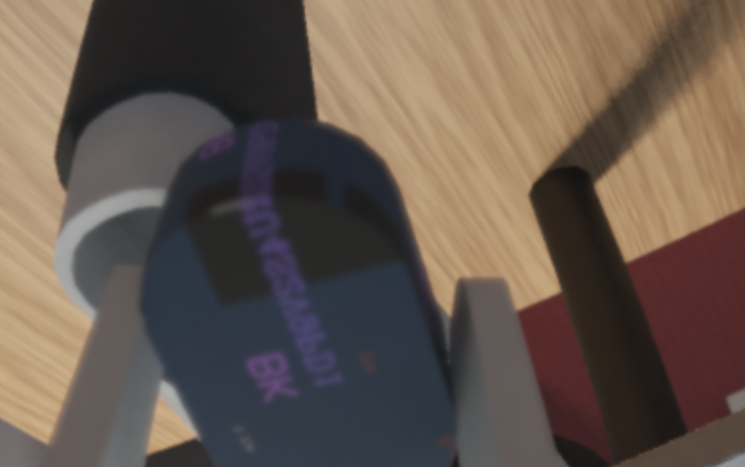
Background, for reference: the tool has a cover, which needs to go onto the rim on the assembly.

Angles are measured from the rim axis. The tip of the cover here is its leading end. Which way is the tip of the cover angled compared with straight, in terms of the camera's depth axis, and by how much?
Away from the camera, 8°

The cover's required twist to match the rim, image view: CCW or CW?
CCW

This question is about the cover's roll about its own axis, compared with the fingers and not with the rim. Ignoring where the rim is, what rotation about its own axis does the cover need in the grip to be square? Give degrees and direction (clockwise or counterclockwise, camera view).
20° clockwise

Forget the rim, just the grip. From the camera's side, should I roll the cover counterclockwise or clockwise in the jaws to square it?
clockwise

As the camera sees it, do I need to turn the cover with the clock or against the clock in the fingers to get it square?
with

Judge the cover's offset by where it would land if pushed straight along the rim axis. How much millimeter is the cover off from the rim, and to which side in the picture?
13.6 mm to the right

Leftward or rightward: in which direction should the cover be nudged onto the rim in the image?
Leftward

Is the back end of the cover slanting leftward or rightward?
It slants leftward.

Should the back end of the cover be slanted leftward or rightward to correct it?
It should be slanted rightward.

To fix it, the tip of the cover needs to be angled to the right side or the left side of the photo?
It needs to be angled to the left side.

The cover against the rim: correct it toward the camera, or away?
away
